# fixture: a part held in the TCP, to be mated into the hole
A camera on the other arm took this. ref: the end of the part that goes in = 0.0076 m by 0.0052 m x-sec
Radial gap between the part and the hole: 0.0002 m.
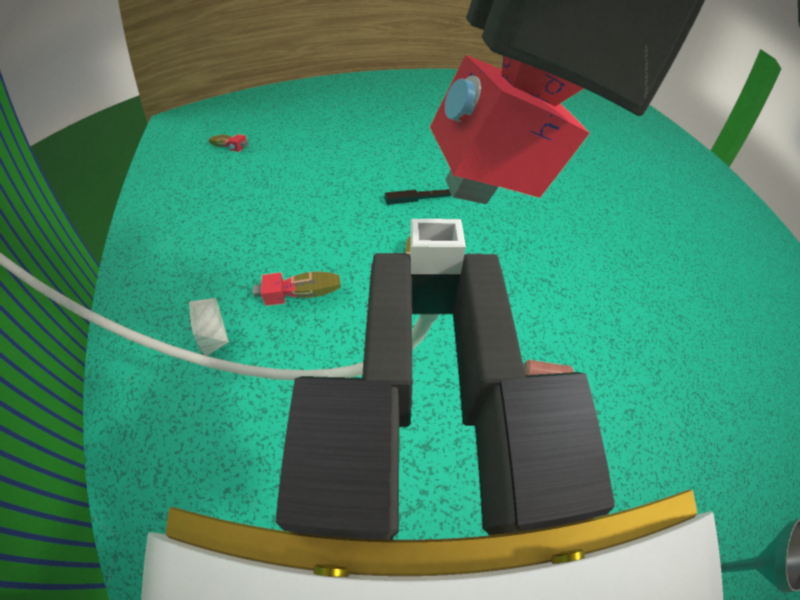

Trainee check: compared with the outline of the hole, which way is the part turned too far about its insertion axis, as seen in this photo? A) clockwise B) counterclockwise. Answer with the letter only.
B
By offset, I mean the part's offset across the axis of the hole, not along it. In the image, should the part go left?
Yes
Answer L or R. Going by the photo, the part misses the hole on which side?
R
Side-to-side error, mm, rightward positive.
4.7 mm
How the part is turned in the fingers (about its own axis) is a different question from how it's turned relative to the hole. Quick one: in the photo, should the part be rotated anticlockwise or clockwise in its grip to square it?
It should be rotated clockwise in its grip.
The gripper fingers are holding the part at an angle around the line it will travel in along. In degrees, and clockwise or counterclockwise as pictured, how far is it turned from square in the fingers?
15 degrees, counterclockwise
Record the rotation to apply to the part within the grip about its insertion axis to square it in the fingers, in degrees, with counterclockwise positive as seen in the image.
-15°
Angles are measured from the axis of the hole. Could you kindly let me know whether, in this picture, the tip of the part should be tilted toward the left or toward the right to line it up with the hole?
The tip should be tilted toward the right.
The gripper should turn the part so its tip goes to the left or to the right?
So the tip goes to the right.
